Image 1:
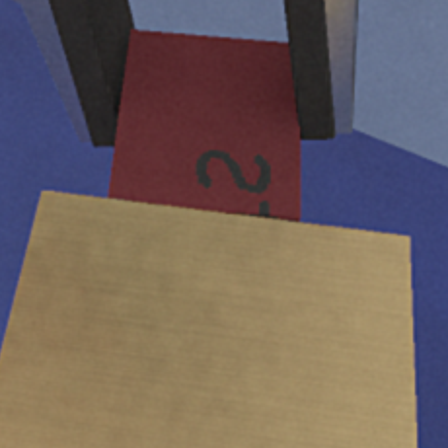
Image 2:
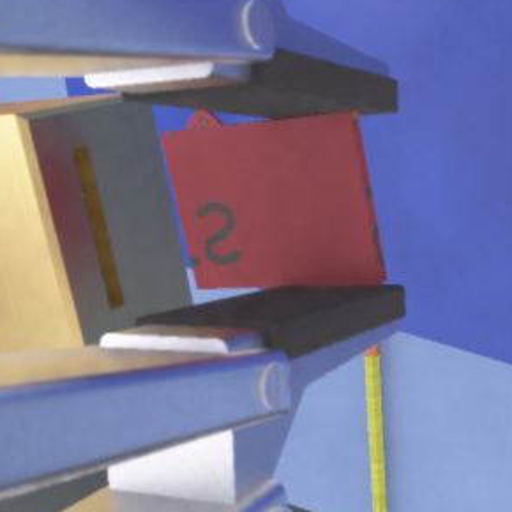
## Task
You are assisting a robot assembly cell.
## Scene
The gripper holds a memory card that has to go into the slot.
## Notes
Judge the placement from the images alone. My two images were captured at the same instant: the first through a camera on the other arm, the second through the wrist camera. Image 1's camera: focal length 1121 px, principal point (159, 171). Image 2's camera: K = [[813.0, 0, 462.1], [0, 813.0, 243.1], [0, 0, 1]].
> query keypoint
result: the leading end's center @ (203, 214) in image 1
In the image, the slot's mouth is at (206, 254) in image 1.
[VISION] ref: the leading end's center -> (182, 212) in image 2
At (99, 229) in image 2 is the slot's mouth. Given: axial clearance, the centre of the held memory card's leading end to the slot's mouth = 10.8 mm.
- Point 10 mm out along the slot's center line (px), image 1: (214, 189)
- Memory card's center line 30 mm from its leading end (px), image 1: (214, 50)
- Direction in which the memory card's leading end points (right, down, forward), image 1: [-0.08, 0.75, -0.66]
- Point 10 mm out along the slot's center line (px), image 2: (153, 228)
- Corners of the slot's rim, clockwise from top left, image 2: (71, 148), (87, 144), (124, 304), (110, 311)
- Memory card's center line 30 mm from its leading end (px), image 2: (357, 199)
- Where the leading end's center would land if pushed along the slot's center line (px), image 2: (125, 213)
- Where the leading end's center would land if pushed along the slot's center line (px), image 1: (194, 284)
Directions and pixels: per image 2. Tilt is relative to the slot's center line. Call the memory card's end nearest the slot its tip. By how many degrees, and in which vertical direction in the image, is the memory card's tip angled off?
2° down
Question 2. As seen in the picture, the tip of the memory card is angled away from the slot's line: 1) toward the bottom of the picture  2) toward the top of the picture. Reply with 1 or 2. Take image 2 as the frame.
1
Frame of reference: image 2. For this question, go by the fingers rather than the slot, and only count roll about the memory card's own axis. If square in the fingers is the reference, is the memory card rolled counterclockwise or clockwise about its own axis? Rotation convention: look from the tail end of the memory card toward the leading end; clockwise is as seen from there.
Counterclockwise
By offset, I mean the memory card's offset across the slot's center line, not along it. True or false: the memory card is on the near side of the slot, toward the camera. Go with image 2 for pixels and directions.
False
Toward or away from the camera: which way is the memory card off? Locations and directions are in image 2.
Away from the camera
